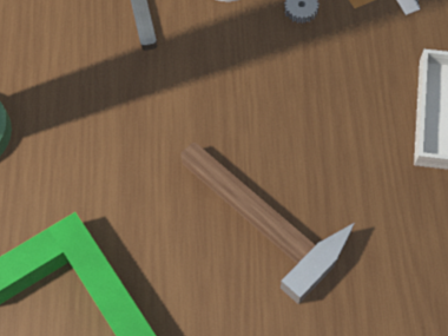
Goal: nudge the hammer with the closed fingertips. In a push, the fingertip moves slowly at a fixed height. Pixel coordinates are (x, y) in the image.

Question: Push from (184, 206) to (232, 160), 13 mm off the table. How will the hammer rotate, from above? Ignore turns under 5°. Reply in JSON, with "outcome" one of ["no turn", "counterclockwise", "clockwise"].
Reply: {"outcome": "clockwise"}
